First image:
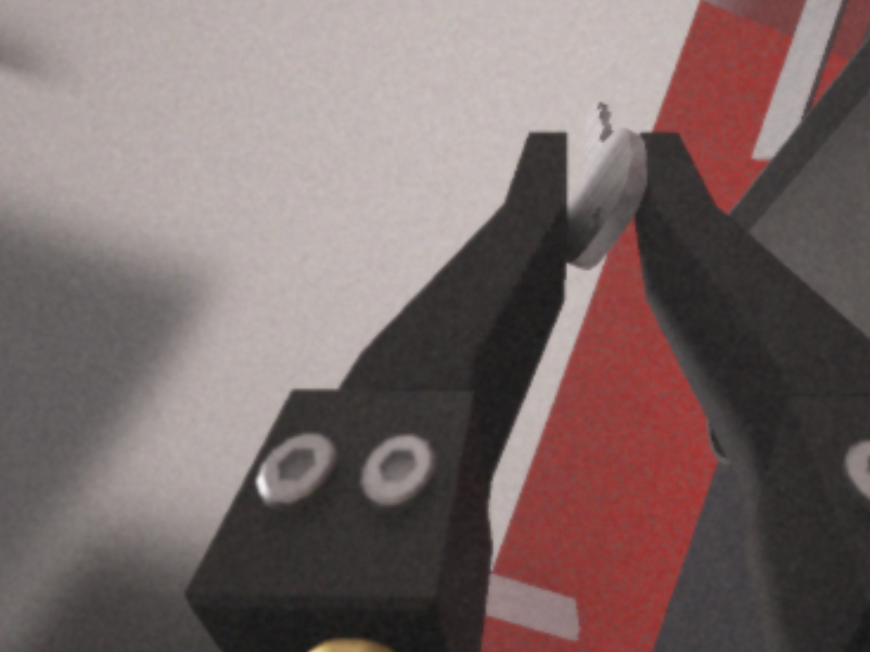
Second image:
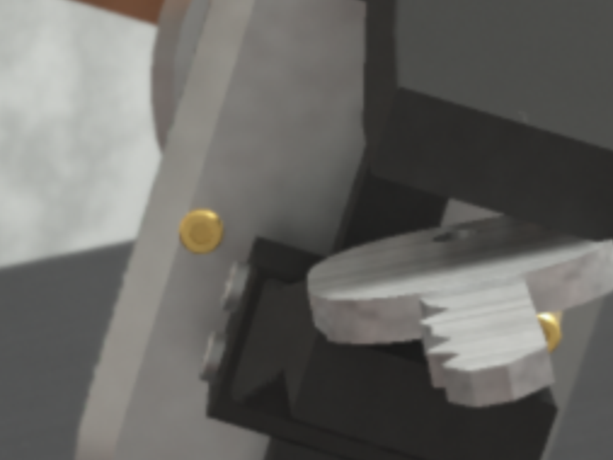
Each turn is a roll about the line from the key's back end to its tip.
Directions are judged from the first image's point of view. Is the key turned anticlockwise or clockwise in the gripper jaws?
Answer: Clockwise
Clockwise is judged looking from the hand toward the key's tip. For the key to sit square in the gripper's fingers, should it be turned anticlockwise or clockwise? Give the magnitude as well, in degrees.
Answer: Anticlockwise, 29°
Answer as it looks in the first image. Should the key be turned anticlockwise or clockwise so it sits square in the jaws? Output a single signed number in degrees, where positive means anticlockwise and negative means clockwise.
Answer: 29
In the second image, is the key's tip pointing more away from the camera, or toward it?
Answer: Toward
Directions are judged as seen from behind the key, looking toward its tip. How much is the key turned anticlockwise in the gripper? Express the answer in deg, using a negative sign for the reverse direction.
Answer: -29
